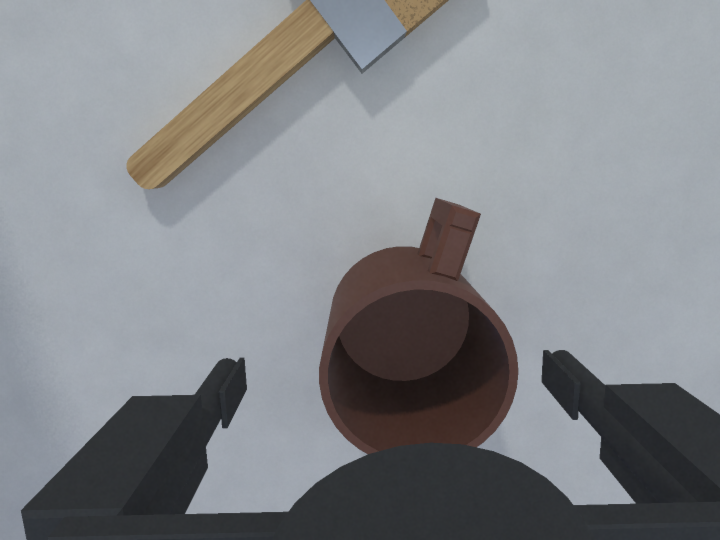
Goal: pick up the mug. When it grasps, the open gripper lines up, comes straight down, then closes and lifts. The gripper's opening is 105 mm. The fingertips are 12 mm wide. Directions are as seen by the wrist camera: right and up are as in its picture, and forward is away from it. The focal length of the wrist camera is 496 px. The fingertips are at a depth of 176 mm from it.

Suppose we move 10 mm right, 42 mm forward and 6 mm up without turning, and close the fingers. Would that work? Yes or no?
Yes

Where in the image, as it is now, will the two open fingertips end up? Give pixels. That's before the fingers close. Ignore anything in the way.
[290, 339] and [529, 333]

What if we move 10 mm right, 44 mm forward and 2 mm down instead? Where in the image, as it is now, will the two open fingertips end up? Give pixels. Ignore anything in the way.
[291, 356] and [528, 350]

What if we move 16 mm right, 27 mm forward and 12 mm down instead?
[301, 388] and [557, 381]

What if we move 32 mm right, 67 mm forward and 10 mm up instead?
[343, 324] and [557, 318]

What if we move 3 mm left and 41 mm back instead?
[198, 404] and [585, 395]

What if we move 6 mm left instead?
[228, 373] and [523, 365]

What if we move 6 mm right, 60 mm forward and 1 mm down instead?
[287, 348] and [508, 343]

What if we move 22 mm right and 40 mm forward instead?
[318, 354] and [559, 348]

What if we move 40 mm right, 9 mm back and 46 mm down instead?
[358, 515] and [670, 507]
